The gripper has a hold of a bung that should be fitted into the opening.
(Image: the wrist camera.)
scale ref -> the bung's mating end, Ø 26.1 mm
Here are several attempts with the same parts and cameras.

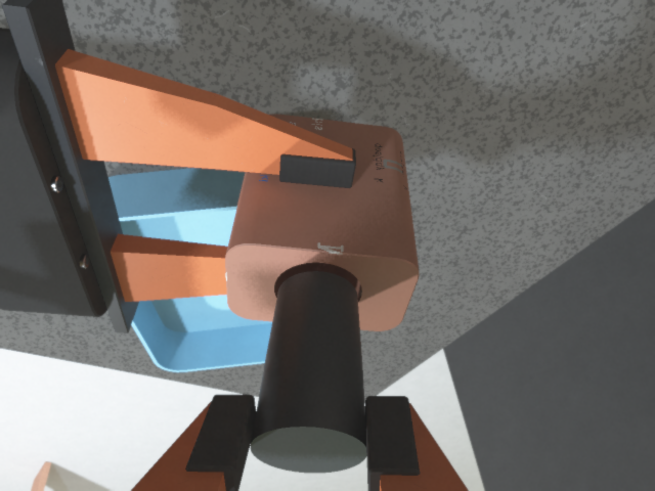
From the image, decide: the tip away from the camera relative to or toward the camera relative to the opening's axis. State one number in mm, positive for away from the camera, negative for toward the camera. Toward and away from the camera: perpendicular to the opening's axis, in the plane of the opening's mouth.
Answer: 0
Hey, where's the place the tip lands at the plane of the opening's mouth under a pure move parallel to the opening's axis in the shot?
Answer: [318, 291]

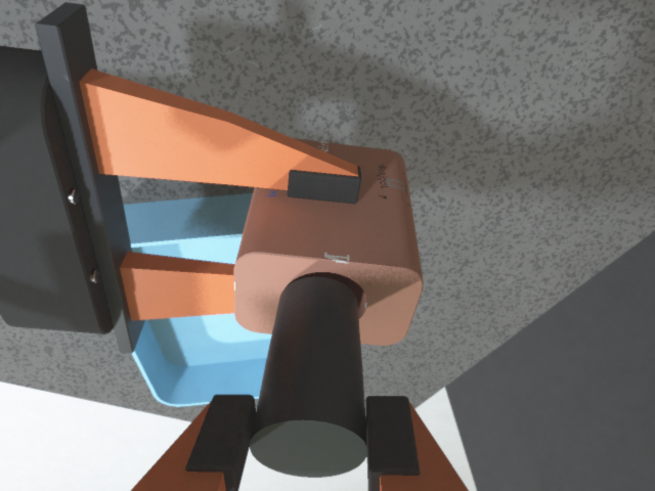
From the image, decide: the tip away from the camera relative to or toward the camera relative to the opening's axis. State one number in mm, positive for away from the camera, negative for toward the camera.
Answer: -1
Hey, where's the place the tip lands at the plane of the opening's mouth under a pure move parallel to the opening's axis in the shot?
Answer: [318, 300]

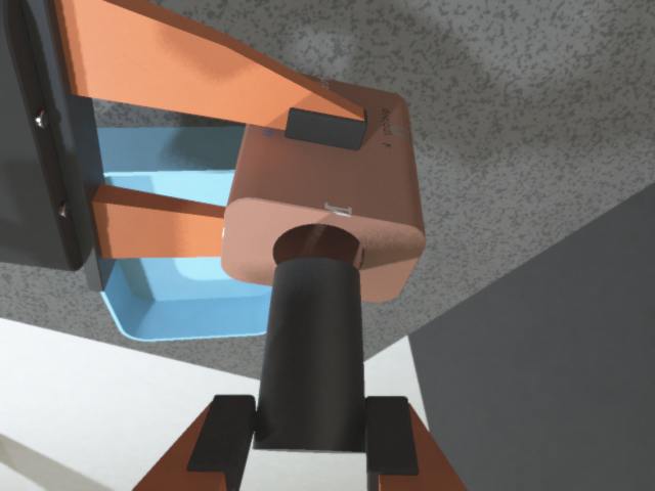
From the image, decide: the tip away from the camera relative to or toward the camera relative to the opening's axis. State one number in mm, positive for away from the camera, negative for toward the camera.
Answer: 0
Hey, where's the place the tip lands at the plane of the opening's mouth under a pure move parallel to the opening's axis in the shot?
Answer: [318, 255]

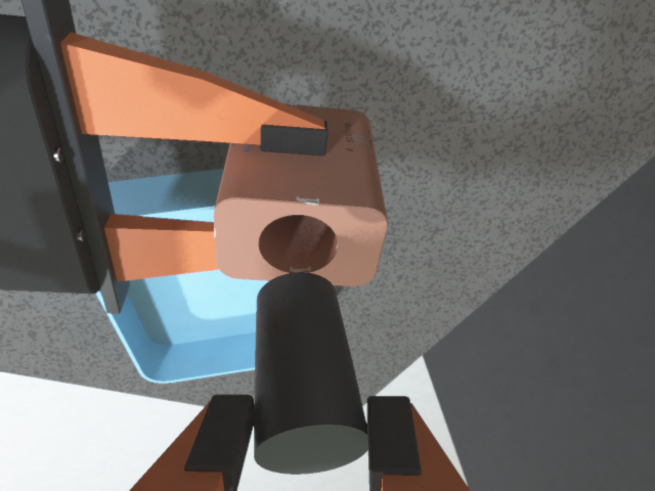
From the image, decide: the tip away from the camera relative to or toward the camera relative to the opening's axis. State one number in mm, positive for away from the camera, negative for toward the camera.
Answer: 0
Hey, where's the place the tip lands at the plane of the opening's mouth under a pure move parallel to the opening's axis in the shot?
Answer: [298, 245]

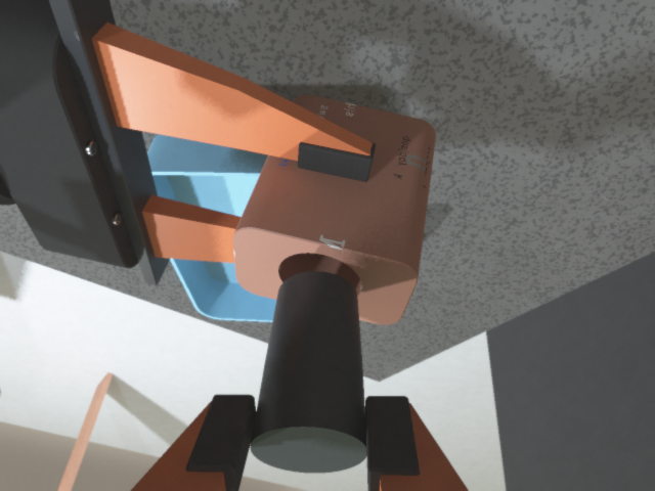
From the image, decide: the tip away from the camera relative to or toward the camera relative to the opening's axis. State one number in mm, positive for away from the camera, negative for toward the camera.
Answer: -2
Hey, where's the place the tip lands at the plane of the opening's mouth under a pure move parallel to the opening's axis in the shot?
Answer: [323, 277]

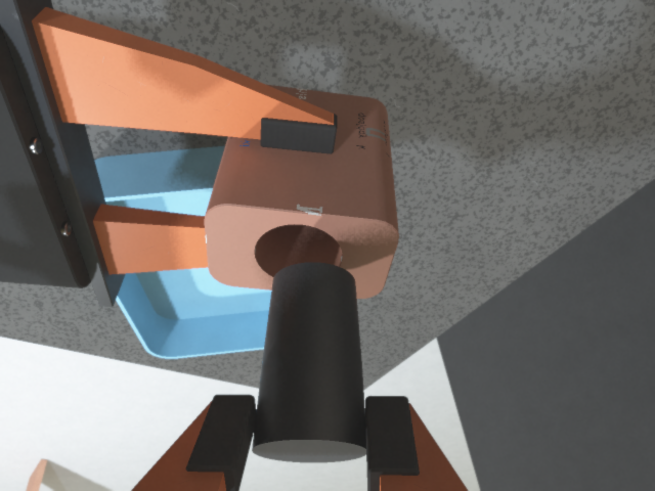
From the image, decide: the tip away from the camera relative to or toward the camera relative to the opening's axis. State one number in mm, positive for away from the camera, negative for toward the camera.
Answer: 1
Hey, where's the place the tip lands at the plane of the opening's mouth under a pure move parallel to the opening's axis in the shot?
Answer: [315, 258]

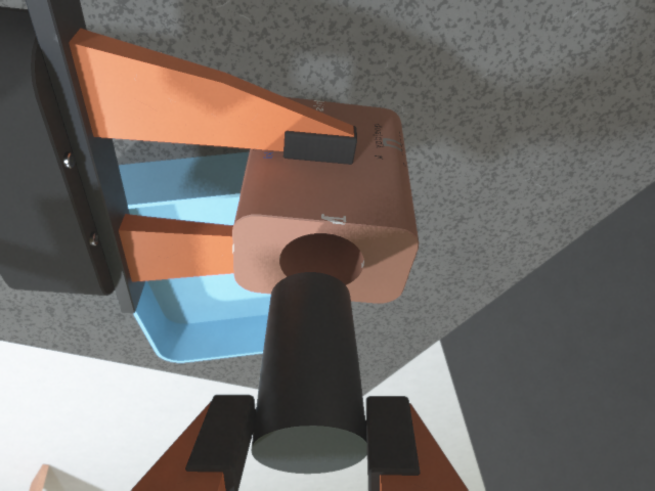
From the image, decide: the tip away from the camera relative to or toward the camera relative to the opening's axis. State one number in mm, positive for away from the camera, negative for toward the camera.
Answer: 2
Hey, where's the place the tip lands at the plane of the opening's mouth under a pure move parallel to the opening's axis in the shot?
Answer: [312, 267]

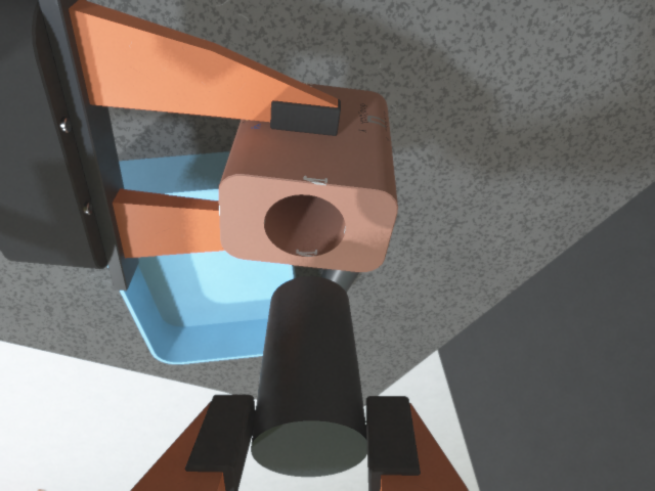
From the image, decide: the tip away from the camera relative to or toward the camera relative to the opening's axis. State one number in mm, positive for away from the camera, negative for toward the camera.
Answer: 10
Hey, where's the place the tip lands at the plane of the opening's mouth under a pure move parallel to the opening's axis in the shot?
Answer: [314, 250]
